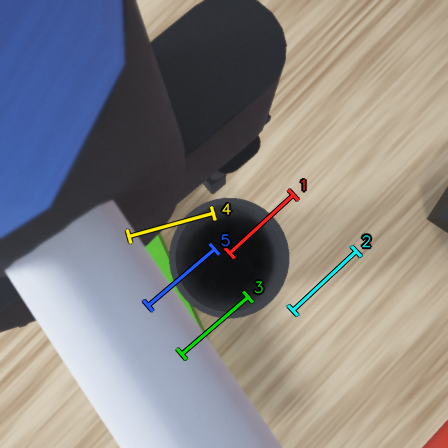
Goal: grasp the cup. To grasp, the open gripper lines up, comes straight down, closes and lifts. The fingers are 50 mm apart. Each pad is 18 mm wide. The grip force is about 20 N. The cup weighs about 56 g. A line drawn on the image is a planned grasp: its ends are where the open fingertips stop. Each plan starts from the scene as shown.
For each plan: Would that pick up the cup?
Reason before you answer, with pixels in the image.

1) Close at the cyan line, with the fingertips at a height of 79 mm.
Open fingertips: (292, 310) and (356, 251)
Way in: clear.
Between the pads: nothing. They close 7 mm to the side of it.
Answer: No.

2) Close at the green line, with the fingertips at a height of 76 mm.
Open fingertips: (181, 354) and (248, 297)
Way in: a finger hits the cup at (263, 308).
Answer: No.

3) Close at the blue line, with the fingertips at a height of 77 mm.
Open fingertips: (148, 305) and (214, 249)
Way in: clear.
The fingers overlap it by 22 mm from their tips.
Width at the pads: 12 mm
Once gripped, the pads press on it about 10° from head-on.
Weight: about 56 g
Center of mass: (228, 257), 29 mm horizontally from the middle of where it's gripped
The pads can hold that.
Answer: Yes.
